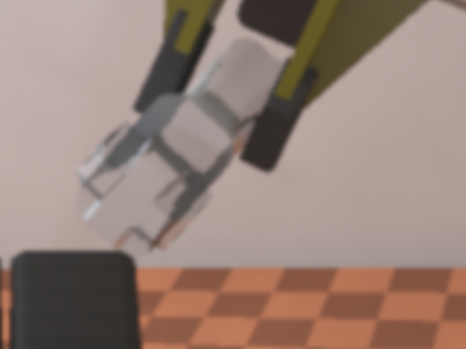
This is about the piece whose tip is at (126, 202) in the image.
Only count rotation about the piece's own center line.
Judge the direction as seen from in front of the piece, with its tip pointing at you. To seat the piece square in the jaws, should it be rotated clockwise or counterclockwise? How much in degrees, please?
16.8 degrees counterclockwise
